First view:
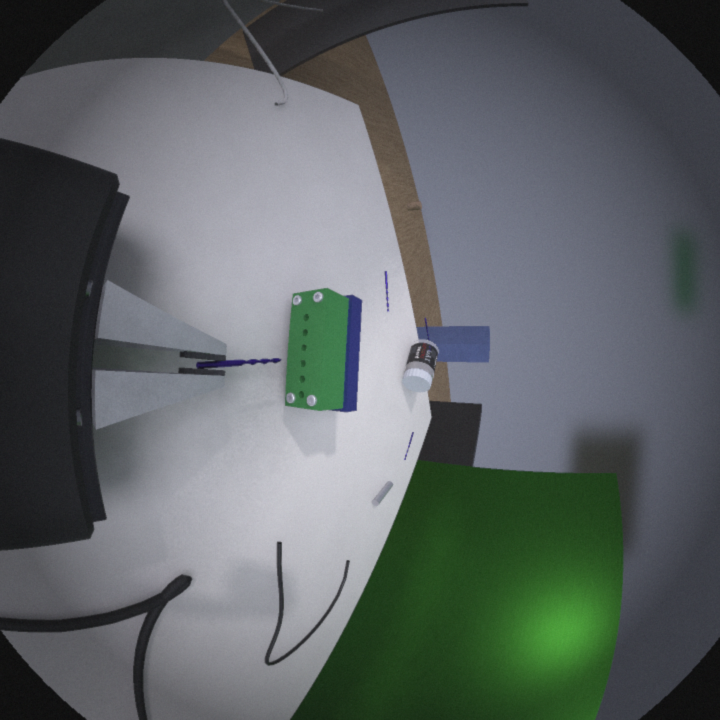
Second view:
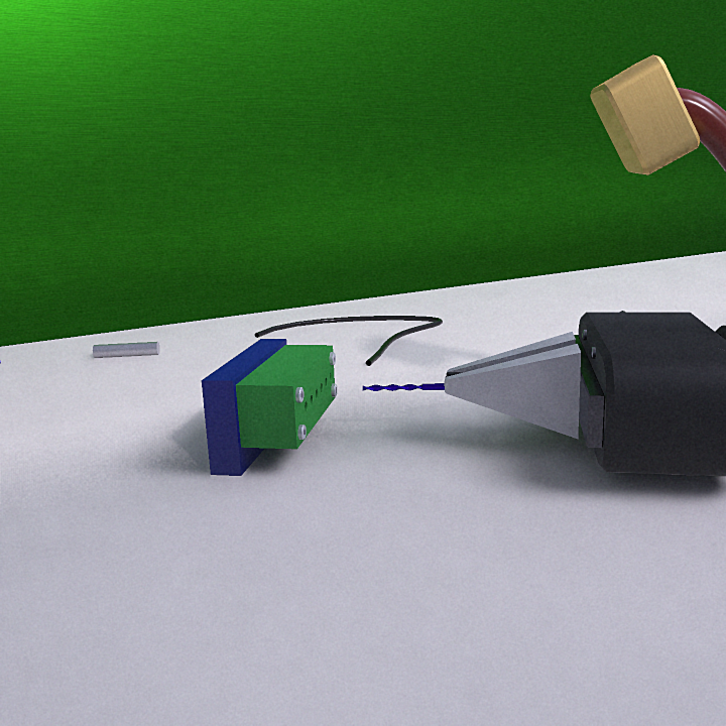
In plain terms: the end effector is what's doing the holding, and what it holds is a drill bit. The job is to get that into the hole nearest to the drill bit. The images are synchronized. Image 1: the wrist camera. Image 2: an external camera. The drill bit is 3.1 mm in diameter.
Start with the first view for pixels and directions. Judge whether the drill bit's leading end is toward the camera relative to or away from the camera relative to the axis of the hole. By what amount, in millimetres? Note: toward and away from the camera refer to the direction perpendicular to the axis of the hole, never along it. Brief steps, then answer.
The first view: leading end at (279, 360), hole at (302, 363)
The second view: leading end at (362, 388), hole at (321, 387)
Let g be the gap along the axis, d the offset away from the first view's camera, and s the offset downward in the first view
s ≈ -0.4 mm
In the first view it looks 12.6 mm out along the axis: 0.65 g + 0.76 d = 12.6
In the second view it looks 19.0 mm out along the axis: 0.97 g + 0.06 d + 0.24 s = 19.0
Solving: g = 19.7 mm, d = -0.3 mm
So: toward, 0.3 mm

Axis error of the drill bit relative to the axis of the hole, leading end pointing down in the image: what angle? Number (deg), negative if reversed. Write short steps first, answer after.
Leading end at (279, 360)
30 mm back along its center line: (234, 363)
If it were straight, that would be at (234, 355)
The difference has a component of 7.5 px down in the image
At about 2.19 px/mm, that's 7.5 / 2.19 = 3.4 mm
Its back end leans asin(3.4 / 30) = 7° that way, so its leading end points up in the image
So: -7
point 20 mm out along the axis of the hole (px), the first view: (278, 361)
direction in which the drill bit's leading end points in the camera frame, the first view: [0.47, -0.06, 0.88]
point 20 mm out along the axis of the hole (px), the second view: (363, 388)
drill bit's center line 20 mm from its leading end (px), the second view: (405, 387)
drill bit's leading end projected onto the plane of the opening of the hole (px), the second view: (321, 387)
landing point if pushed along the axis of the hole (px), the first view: (303, 363)
